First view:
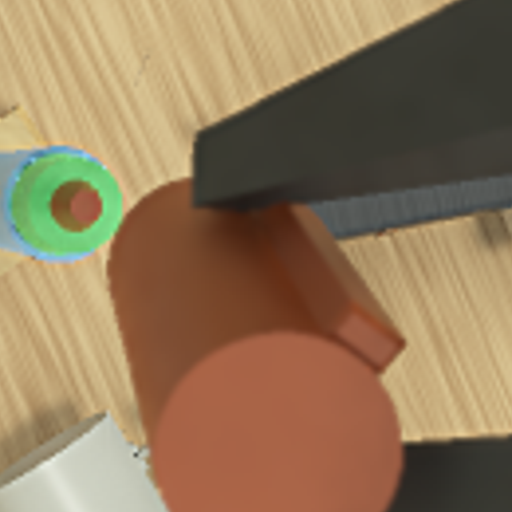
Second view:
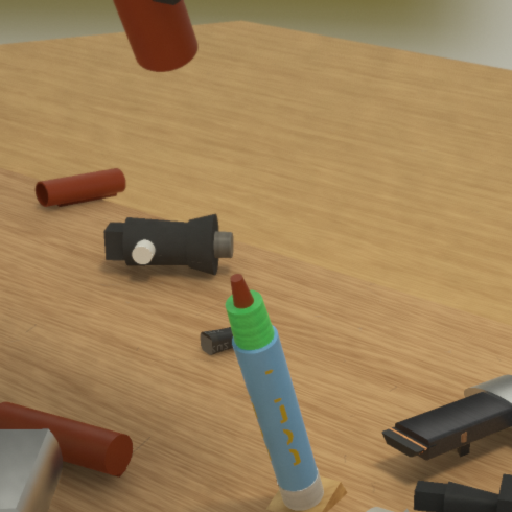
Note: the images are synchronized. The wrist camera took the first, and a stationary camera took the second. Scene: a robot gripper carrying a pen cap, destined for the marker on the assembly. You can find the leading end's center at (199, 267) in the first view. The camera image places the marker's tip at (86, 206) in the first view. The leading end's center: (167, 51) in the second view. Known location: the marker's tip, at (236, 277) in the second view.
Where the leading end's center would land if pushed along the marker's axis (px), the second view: (239, 286)

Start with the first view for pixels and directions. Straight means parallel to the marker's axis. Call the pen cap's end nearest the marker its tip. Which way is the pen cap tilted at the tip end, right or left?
Right

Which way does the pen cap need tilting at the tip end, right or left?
Left
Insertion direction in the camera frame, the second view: [0.07, 0.70, 0.71]

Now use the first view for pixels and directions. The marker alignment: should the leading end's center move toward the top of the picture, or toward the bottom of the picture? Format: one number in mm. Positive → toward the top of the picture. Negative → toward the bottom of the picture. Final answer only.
3.9

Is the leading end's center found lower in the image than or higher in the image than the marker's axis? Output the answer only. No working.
Lower
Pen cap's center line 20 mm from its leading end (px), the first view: (225, 330)
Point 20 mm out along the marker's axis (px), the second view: (218, 219)
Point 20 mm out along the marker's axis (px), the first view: (114, 208)
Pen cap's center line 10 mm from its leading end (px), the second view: (154, 15)
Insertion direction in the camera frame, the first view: [-0.11, -0.15, 0.98]
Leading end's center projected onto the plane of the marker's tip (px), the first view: (78, 243)

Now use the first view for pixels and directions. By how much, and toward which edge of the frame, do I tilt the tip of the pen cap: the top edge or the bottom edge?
10° toward the bottom edge

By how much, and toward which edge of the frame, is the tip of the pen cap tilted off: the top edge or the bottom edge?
10° toward the top edge

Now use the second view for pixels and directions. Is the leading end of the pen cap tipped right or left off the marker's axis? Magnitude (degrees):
2 degrees right

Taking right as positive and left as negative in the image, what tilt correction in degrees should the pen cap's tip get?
-2°

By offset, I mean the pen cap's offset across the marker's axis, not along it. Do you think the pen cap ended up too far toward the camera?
Yes

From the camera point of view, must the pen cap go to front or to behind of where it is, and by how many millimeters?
To behind, 4.0 mm

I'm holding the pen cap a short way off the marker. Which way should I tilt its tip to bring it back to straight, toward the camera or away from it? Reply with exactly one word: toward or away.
toward

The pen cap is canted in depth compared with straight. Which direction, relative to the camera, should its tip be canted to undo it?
Toward the camera
